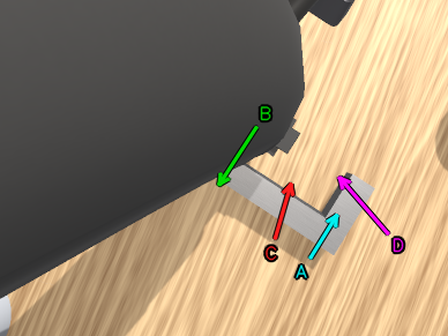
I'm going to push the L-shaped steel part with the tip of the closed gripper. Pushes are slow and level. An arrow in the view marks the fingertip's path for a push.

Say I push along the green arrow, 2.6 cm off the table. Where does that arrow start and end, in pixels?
From (256, 127) to (219, 184)

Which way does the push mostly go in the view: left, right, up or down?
down

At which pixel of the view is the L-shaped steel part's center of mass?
(296, 201)

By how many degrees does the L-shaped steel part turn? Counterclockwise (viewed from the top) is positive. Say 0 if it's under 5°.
22
